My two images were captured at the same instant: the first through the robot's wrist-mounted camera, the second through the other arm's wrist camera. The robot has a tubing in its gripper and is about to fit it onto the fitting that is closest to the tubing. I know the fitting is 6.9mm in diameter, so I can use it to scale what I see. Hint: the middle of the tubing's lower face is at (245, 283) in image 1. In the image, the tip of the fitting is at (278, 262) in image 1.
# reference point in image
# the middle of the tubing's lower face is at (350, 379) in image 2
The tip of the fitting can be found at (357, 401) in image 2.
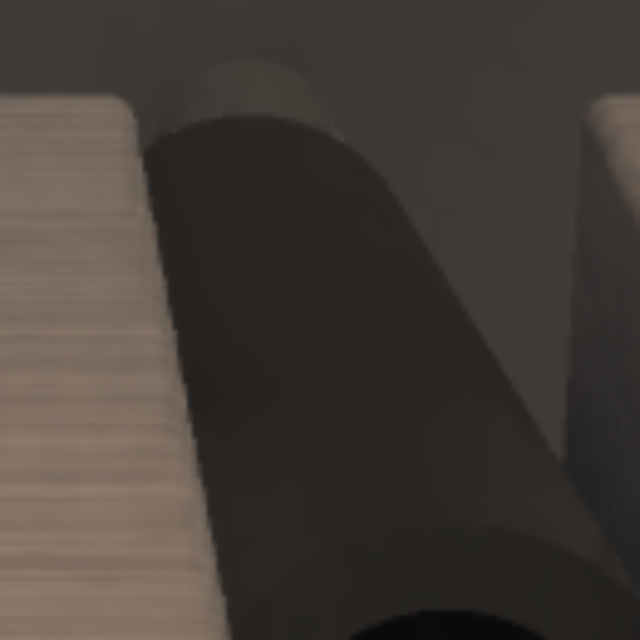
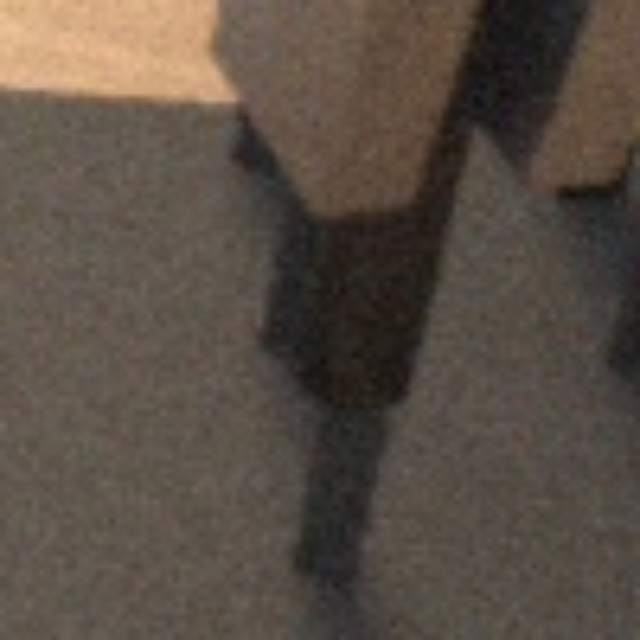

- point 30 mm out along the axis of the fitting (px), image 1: (351, 517)
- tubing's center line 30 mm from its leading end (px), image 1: (352, 551)
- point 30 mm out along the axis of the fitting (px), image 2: (412, 118)
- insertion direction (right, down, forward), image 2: [-0.08, 0.79, 0.61]
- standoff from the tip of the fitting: 2.8 mm
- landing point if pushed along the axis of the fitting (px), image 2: (346, 403)
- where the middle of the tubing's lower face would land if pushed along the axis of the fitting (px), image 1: (240, 264)
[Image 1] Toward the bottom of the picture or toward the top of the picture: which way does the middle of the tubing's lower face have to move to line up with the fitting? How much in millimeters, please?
up, 0.1 mm
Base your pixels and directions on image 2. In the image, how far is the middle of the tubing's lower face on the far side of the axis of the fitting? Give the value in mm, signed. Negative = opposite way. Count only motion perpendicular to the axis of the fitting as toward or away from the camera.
-0.8
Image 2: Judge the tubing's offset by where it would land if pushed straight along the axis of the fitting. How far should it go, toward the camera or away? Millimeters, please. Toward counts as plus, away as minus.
-0.8 mm
